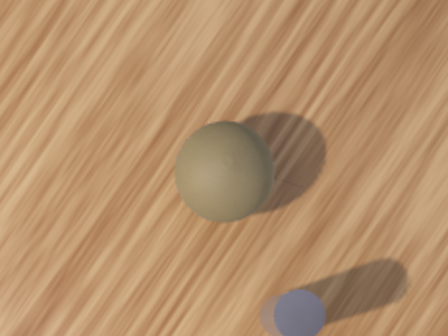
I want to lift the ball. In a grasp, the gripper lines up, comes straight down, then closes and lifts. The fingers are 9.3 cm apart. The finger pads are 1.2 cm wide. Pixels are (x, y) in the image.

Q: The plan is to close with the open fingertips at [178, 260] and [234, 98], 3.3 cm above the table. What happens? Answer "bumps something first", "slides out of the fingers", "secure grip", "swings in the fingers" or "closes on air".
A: secure grip
